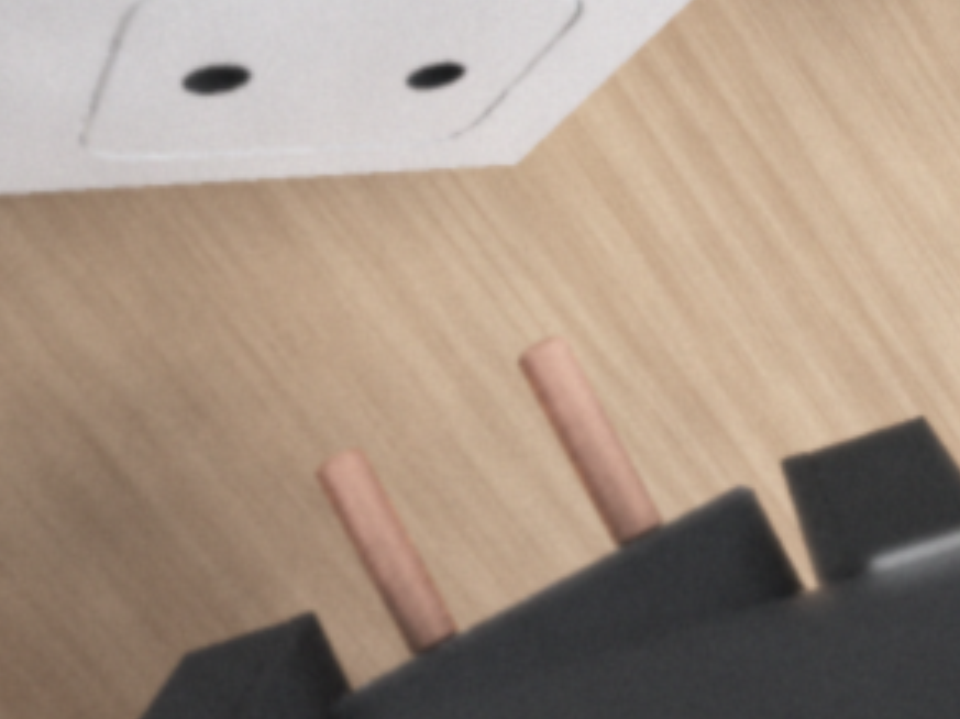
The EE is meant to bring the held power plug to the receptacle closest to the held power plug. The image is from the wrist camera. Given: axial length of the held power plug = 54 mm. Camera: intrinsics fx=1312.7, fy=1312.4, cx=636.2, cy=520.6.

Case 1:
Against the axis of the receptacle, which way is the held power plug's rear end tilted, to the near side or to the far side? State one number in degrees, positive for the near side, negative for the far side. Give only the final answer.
-1

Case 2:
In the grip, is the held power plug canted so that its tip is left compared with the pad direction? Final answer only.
yes

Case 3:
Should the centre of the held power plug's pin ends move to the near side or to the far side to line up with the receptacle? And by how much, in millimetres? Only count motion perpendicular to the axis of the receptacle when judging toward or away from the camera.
far side, 1 mm
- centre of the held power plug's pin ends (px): (436, 402)
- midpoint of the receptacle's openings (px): (331, 78)

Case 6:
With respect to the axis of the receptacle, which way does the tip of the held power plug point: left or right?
left

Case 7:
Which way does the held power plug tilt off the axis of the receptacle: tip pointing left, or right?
left
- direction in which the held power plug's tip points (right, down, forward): [-0.47, -0.88, -0.01]
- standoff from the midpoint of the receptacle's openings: 28 mm

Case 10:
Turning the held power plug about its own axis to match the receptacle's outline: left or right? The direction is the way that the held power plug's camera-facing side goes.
right
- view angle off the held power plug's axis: 82°
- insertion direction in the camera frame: [-0.26, -0.96, 0.04]
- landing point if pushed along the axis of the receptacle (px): (348, 69)
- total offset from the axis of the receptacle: 2 mm
